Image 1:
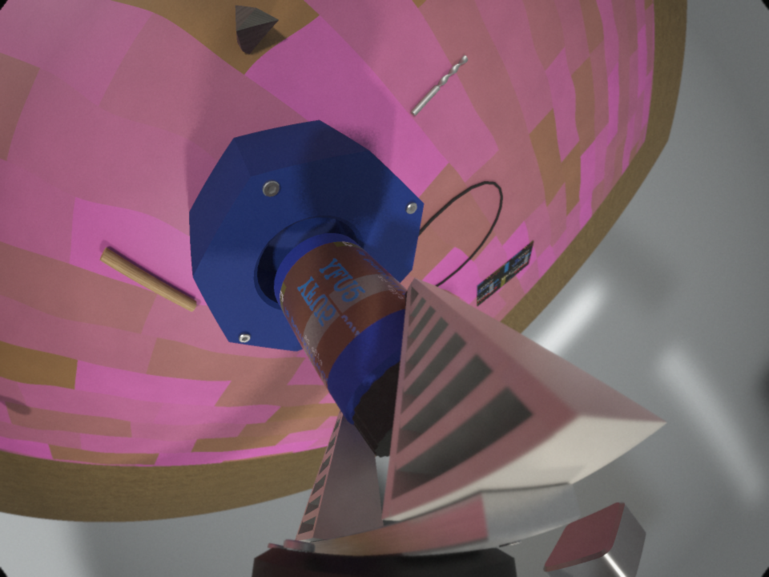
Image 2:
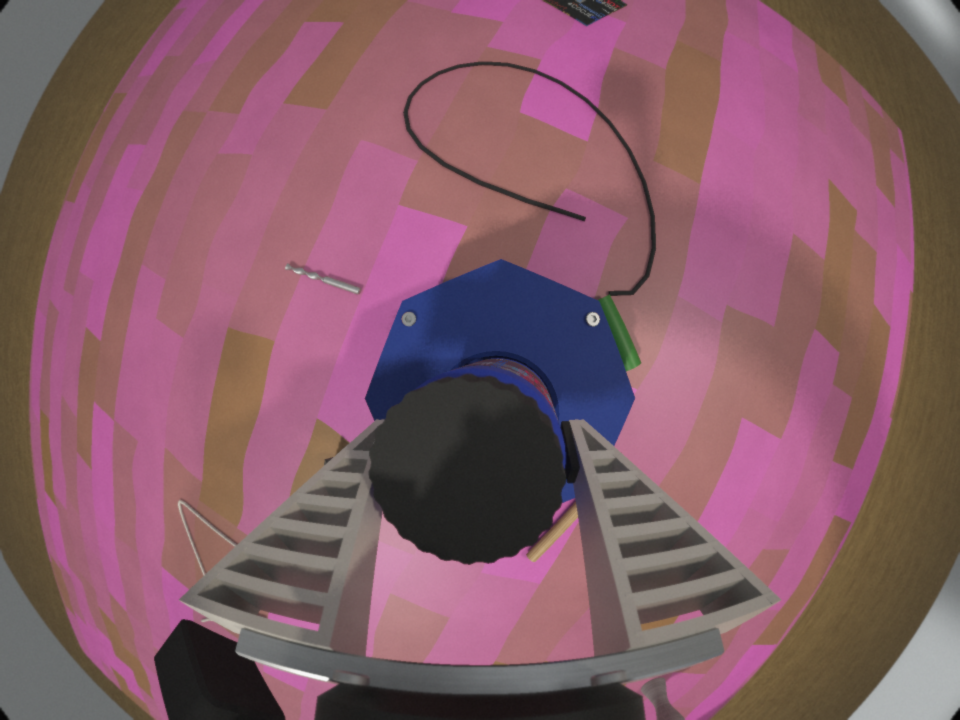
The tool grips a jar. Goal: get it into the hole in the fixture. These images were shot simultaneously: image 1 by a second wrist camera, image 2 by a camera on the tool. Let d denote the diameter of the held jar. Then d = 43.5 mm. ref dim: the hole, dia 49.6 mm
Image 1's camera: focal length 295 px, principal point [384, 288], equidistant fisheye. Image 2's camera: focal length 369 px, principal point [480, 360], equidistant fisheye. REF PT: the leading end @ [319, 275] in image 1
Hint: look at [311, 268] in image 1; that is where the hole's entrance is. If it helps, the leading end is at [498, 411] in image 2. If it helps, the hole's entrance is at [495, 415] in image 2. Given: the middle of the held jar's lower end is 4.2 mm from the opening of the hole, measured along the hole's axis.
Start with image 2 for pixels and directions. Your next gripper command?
Swing the jar's rear end 6.5° right, pivoting on its leading end. Move the jar 2.3 mm toward the bottom of the picture. Then push it straight in.
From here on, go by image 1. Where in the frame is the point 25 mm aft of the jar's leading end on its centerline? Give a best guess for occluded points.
[346, 310]
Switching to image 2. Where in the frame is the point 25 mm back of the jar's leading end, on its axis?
[491, 425]
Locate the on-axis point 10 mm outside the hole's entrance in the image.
[496, 420]
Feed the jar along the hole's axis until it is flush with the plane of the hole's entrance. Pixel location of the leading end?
[498, 409]
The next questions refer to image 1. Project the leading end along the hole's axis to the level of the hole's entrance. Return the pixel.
[315, 269]
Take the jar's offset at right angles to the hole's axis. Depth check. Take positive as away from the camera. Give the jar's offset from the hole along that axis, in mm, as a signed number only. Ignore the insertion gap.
+2.2
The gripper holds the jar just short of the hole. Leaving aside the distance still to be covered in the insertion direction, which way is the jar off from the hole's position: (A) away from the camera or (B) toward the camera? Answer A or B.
A
